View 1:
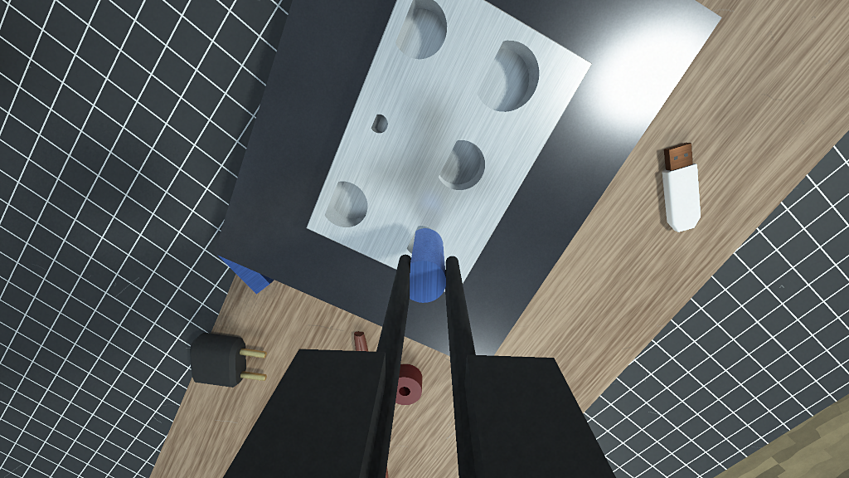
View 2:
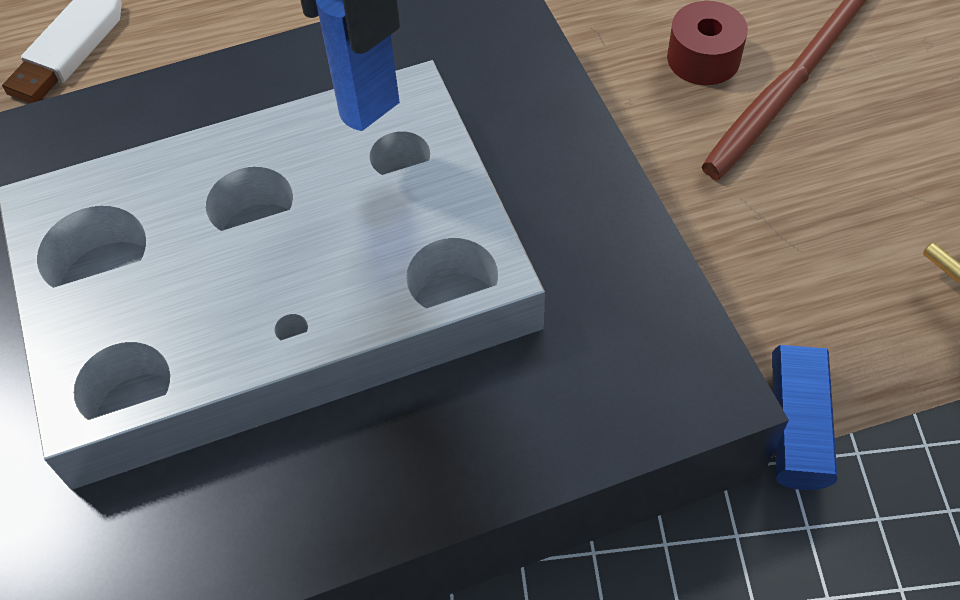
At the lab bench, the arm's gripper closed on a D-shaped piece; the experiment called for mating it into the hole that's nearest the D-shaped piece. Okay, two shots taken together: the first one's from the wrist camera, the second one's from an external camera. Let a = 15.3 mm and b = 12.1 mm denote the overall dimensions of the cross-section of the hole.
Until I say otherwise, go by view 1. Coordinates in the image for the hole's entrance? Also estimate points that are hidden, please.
(421, 241)

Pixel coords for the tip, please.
(425, 245)

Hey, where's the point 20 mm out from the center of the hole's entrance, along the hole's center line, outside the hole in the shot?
(419, 256)

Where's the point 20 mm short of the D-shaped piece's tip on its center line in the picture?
(424, 263)

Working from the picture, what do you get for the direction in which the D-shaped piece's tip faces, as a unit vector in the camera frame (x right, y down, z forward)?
[0.02, -0.33, 0.94]

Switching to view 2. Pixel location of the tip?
(369, 107)

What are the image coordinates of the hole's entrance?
(399, 154)

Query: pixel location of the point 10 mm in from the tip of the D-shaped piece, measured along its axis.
(364, 77)

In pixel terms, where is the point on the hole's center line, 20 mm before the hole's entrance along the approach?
(392, 100)

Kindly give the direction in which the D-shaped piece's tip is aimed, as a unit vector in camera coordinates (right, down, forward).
[0.03, 0.53, 0.85]

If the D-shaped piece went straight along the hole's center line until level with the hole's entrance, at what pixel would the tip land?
(378, 161)

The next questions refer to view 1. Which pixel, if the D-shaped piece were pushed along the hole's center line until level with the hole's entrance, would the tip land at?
(426, 231)

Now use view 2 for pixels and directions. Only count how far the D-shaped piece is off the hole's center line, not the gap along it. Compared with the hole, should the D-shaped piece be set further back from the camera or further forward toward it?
Further back

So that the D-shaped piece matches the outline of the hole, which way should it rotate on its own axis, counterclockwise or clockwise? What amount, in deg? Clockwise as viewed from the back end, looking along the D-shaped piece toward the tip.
25 degrees clockwise

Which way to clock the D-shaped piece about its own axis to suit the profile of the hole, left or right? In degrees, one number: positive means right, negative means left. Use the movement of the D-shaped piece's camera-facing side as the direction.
-25

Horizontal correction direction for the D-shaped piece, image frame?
right

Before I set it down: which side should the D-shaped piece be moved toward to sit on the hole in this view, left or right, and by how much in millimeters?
Right, 5.5 millimeters
